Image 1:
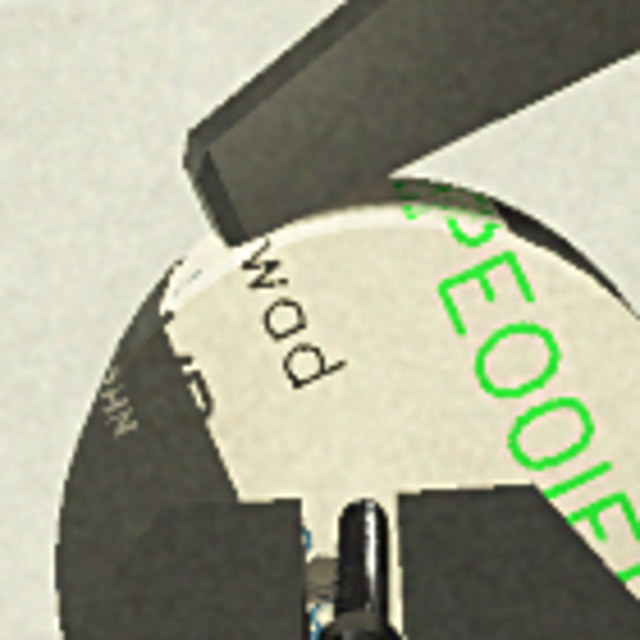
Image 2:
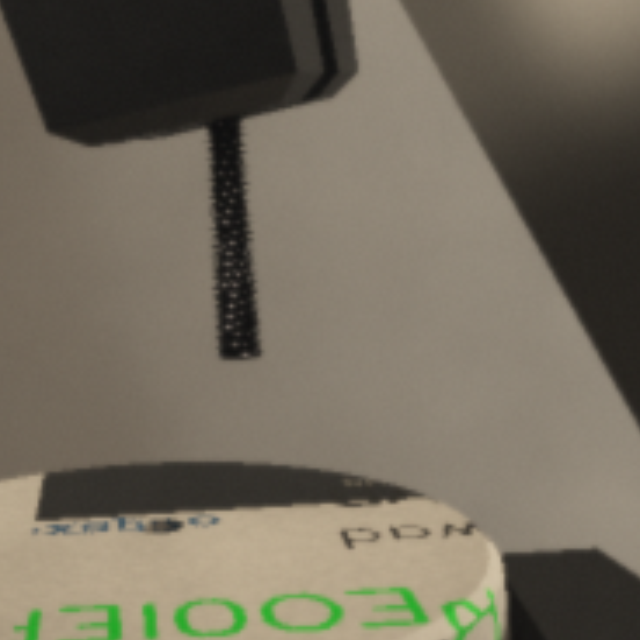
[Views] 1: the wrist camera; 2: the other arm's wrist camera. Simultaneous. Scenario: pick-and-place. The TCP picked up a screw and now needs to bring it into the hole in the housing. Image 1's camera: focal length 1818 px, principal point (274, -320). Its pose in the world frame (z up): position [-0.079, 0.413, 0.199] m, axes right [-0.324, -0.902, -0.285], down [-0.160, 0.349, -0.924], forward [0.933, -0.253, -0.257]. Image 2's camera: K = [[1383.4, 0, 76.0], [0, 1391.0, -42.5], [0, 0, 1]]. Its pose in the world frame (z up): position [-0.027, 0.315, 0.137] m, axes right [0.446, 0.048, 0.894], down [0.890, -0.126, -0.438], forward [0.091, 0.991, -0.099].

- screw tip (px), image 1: (364, 523)
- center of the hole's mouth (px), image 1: (323, 582)
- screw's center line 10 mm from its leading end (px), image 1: (362, 592)
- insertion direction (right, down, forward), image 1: [0.02, 0.11, 0.99]
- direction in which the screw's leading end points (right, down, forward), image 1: [0.06, 0.11, 0.99]
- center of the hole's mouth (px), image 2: (160, 526)
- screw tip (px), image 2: (239, 356)
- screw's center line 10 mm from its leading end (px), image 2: (229, 196)
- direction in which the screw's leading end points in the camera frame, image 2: [0.05, 0.99, -0.15]
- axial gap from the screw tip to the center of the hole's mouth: 11.4 mm
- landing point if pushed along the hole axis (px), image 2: (254, 545)
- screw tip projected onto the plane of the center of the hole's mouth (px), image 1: (358, 460)
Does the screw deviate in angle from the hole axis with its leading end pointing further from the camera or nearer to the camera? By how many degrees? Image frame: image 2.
nearer, 2°
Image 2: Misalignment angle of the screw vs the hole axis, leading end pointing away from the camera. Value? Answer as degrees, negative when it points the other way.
-2
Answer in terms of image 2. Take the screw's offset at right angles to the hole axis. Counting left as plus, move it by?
5.9 mm
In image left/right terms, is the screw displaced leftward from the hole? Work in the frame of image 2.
No
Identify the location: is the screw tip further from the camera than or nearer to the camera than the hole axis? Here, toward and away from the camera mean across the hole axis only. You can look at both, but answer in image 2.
nearer
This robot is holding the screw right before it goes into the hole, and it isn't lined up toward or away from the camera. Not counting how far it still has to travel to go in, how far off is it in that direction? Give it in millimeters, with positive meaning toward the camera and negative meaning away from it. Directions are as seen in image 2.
+4.8 mm
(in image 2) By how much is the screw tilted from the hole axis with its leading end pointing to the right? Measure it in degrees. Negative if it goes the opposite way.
-1
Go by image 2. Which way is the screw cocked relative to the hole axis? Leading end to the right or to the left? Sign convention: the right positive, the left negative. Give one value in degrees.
-1
